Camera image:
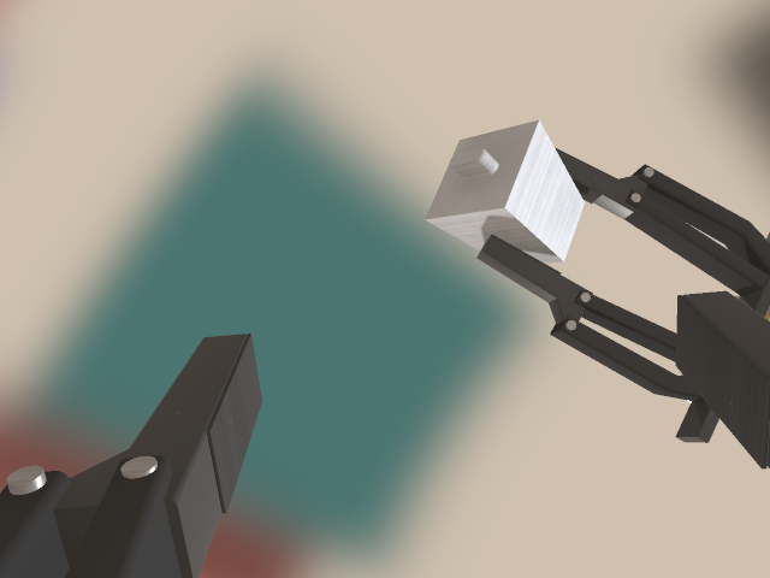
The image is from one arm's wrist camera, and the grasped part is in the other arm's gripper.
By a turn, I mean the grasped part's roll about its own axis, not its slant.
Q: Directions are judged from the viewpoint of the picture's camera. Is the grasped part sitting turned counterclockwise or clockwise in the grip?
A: Counterclockwise
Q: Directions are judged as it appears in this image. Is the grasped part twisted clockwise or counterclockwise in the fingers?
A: Counterclockwise
